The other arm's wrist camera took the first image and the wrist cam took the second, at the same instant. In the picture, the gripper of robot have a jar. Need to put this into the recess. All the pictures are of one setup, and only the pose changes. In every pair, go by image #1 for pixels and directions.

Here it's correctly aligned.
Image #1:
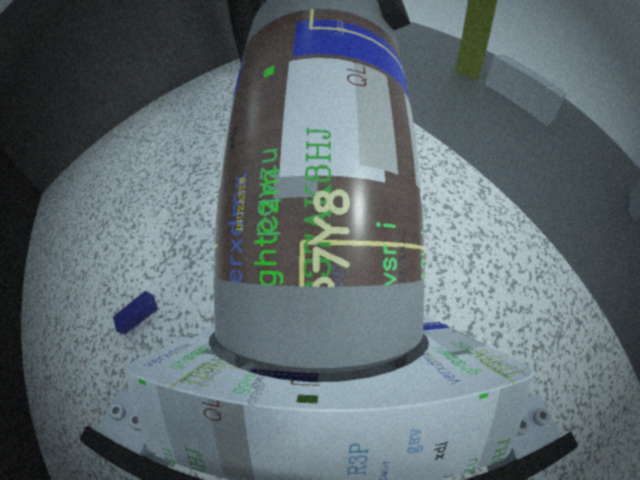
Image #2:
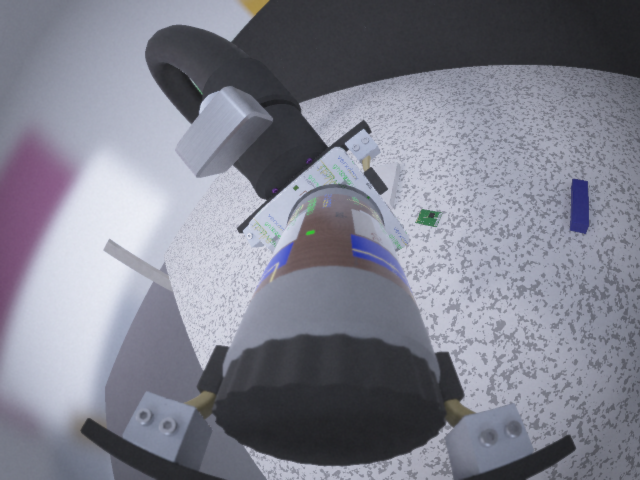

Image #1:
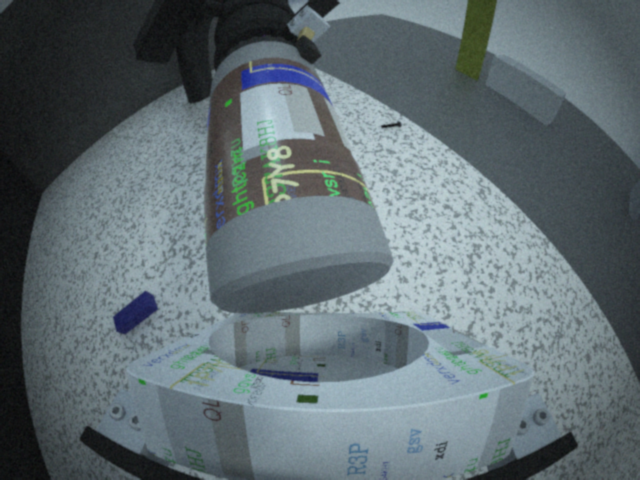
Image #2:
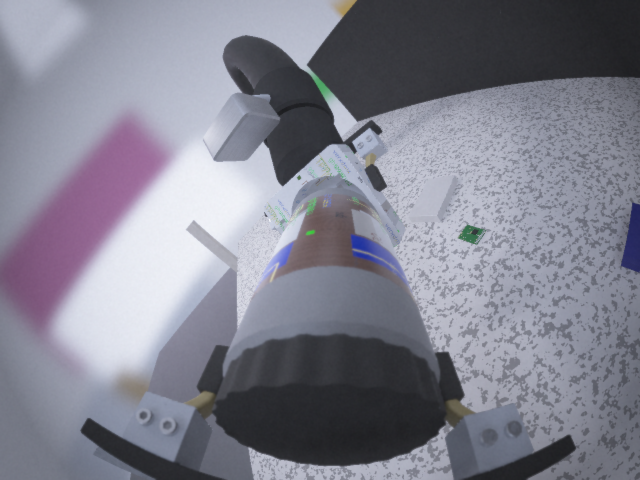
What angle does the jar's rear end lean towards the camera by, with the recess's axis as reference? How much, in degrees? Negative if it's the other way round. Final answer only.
-17
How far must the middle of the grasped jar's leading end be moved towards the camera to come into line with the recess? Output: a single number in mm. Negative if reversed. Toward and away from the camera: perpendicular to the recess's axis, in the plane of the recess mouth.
7.7

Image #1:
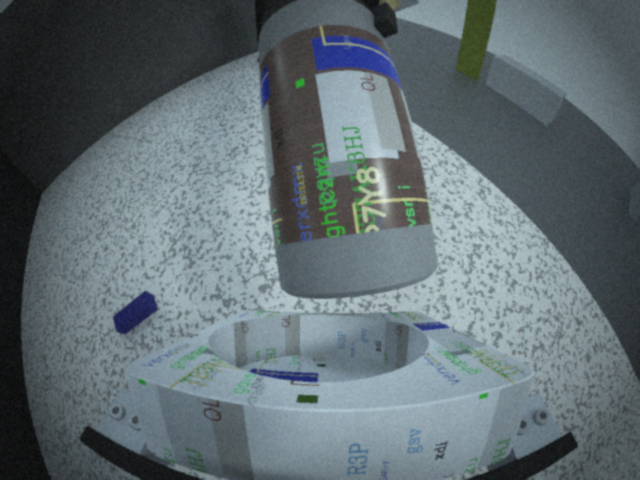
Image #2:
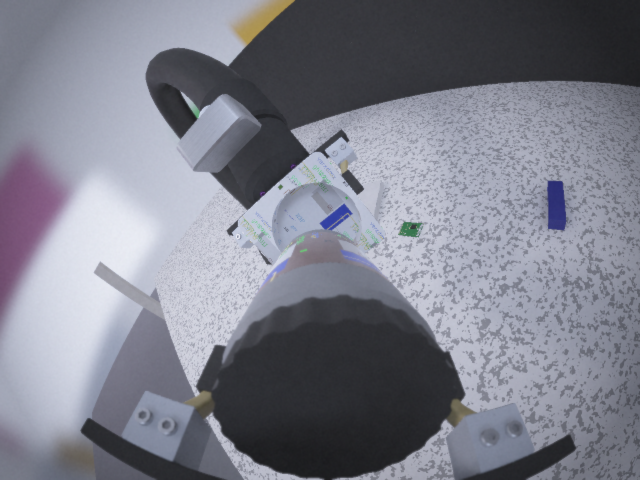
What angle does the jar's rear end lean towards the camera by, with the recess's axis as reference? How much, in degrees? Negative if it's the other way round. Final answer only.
6
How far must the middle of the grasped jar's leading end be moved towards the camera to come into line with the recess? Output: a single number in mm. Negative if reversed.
24.6

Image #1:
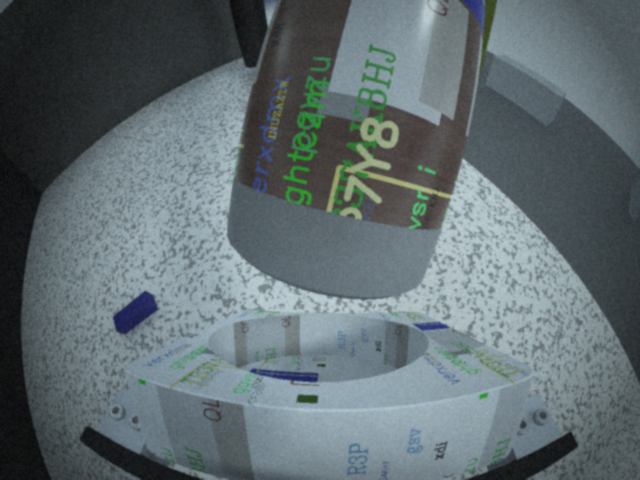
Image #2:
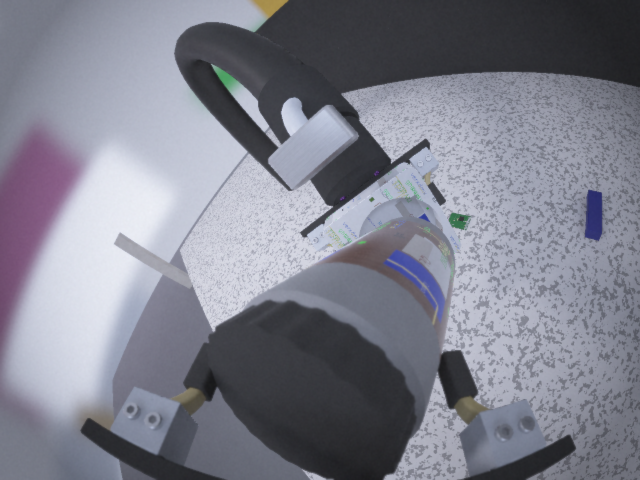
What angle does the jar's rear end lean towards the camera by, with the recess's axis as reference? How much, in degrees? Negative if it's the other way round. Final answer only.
25
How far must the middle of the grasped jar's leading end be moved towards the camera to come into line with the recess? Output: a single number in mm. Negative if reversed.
2.4
